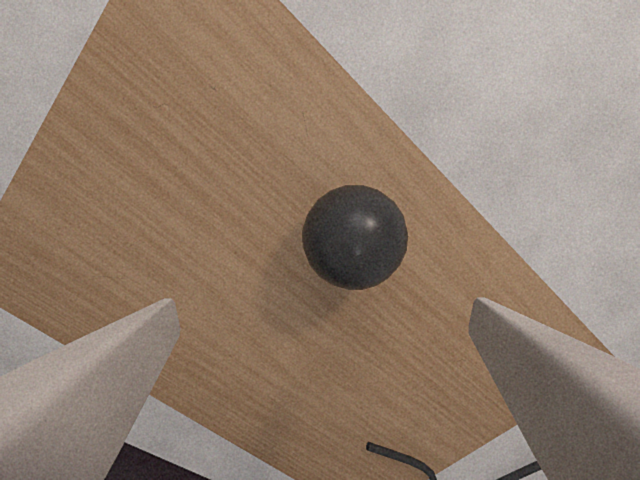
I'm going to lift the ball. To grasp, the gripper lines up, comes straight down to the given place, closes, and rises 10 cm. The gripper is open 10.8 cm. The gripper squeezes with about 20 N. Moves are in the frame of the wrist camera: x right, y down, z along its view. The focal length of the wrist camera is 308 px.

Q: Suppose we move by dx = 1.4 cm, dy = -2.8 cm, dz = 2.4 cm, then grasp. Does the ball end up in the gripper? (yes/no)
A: no

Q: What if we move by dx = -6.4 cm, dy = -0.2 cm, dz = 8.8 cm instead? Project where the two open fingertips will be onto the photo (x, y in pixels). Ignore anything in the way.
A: (141, 280) and (306, 279)

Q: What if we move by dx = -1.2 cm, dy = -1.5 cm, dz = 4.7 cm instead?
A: (195, 264) and (402, 263)
